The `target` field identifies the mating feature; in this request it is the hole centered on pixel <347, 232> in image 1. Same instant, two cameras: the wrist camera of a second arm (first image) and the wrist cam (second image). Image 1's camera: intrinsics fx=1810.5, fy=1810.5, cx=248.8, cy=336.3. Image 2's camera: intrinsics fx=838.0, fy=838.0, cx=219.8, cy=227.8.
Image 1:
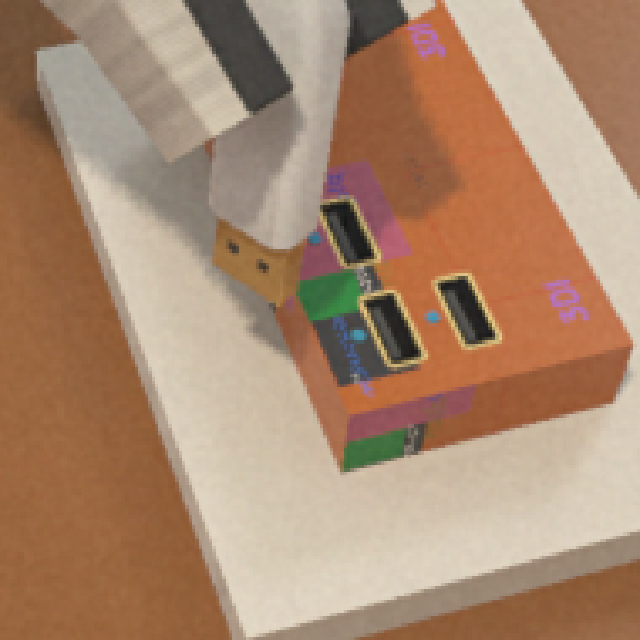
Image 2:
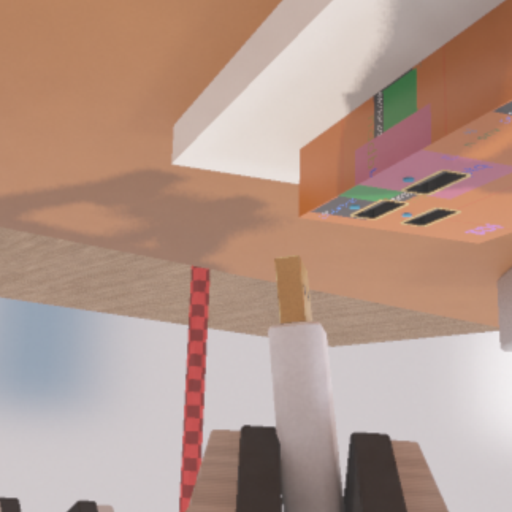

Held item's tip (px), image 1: (254, 278)
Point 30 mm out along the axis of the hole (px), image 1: (365, 93)
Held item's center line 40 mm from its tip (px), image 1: (284, 49)
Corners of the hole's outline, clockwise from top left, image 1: (318, 205), (349, 198), (377, 259), (346, 266)
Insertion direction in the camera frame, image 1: [-0.04, 0.60, 0.80]
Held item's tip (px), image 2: (291, 264)
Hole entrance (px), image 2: (434, 183)
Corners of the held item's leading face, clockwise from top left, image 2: (273, 257), (299, 254), (307, 270), (283, 273)
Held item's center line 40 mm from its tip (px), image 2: (313, 494)
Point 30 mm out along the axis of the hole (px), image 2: (439, 352)
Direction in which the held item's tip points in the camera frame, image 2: [-0.07, -0.95, 0.30]
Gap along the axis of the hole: 14.2 mm
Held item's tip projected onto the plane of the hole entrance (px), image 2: (292, 189)
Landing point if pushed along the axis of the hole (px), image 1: (250, 339)

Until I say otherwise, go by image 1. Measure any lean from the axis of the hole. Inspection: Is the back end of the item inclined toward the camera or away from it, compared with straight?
The back end is inclined 6° away from the camera.

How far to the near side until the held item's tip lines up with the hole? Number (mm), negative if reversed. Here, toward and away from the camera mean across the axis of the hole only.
-22.2

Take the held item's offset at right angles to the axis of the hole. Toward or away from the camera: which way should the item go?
Away from the camera

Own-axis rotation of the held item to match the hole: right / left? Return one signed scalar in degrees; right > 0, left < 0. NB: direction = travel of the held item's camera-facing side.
-32

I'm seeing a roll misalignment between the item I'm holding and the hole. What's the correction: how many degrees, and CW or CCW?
32° CW

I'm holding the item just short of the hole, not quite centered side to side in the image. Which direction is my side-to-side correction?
Rightward.

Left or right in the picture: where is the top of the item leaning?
Right

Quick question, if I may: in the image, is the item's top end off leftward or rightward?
It is off 2° rightward.

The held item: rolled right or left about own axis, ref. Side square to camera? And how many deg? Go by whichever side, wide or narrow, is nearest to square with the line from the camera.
Left, 34°

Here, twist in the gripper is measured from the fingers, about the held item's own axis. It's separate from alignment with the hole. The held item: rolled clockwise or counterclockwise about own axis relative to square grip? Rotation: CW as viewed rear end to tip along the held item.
Counterclockwise
